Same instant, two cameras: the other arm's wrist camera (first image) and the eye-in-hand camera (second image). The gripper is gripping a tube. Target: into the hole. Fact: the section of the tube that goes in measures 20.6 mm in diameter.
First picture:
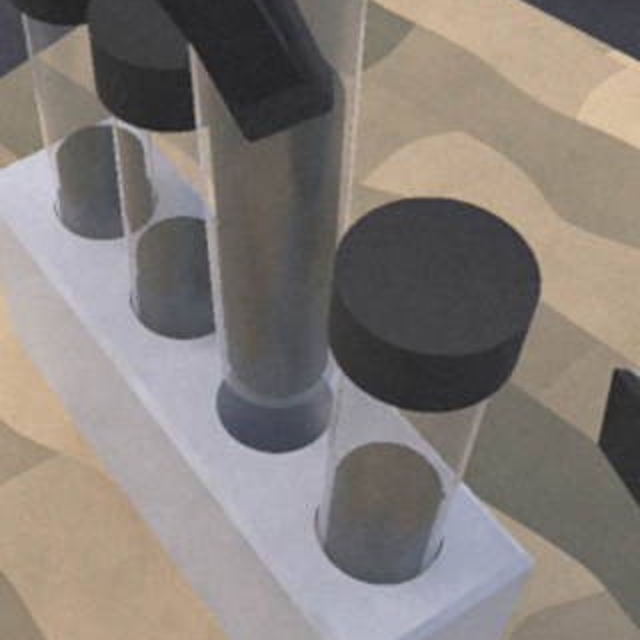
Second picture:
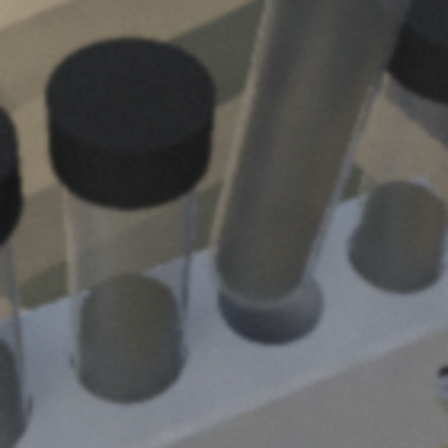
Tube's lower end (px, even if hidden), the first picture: (278, 358)
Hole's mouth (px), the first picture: (275, 402)
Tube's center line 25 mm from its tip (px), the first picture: (277, 279)
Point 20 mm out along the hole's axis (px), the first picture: (278, 337)
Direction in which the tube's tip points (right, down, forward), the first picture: [0.09, 0.49, 0.87]
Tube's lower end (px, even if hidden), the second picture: (258, 267)
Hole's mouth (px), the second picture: (271, 300)
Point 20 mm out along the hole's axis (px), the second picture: (280, 235)
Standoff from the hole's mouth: 9 mm
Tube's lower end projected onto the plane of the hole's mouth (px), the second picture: (254, 296)
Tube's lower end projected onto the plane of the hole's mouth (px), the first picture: (276, 387)
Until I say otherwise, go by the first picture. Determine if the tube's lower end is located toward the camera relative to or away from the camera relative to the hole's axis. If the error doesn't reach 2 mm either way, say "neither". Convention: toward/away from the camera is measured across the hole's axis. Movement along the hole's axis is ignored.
Away
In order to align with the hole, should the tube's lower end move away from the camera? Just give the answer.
No
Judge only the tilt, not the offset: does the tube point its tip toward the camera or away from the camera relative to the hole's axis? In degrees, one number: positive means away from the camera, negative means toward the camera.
5.6
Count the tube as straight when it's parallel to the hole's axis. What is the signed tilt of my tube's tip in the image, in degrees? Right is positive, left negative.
1.9°
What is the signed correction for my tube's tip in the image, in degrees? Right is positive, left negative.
-1.9°
